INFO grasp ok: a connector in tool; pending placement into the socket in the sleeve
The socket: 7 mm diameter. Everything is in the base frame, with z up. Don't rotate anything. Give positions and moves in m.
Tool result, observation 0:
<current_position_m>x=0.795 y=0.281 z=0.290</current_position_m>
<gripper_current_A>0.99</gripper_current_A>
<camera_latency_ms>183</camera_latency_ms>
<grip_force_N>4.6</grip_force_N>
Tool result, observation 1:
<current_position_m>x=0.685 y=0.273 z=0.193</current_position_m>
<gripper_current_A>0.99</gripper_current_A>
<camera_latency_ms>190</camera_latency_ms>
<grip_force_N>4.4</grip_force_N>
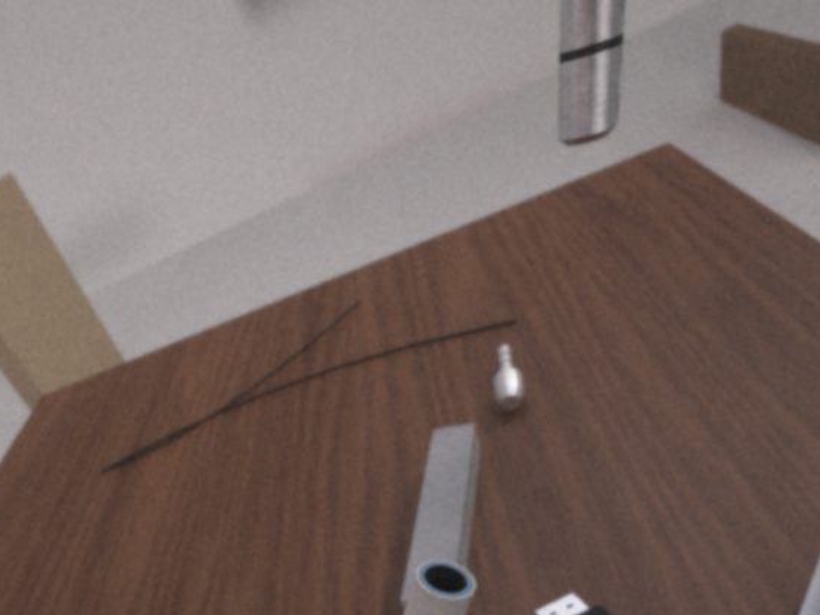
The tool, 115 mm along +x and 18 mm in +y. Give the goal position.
x=0.800 y=0.291 z=0.193
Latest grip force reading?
4.4 N
